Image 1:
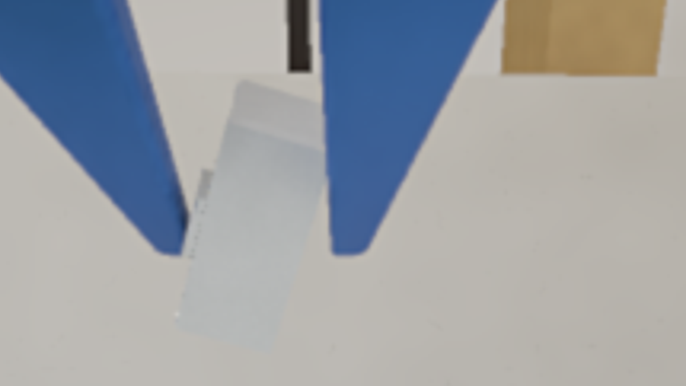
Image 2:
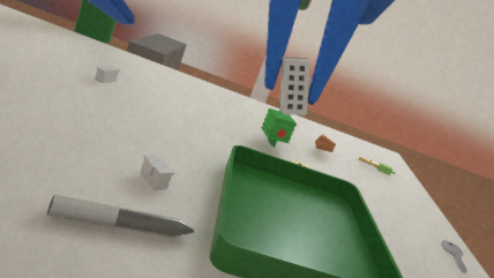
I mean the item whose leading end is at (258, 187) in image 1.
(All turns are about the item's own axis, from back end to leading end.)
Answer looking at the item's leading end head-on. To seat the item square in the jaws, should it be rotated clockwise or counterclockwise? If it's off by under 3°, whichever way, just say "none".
clockwise

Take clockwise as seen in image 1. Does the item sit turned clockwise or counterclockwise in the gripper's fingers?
clockwise
